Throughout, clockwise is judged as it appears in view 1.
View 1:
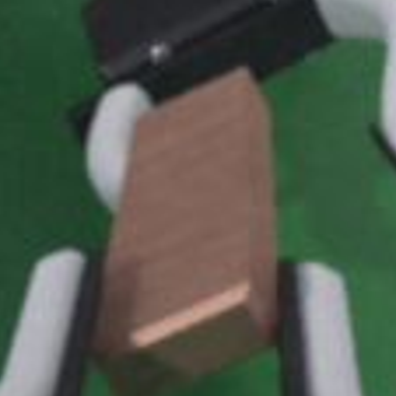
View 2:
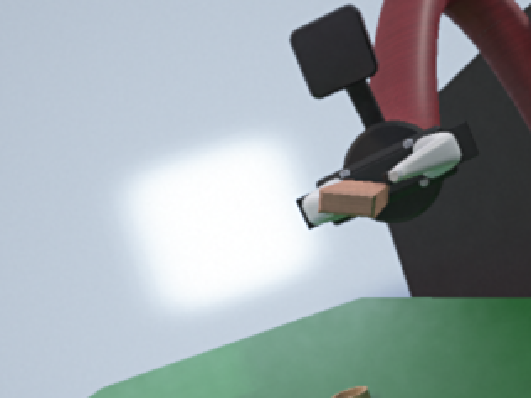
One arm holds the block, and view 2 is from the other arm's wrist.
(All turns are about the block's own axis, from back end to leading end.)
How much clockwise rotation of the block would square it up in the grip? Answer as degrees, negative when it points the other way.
29

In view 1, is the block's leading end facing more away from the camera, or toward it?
away

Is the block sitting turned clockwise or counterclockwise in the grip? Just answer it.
counterclockwise
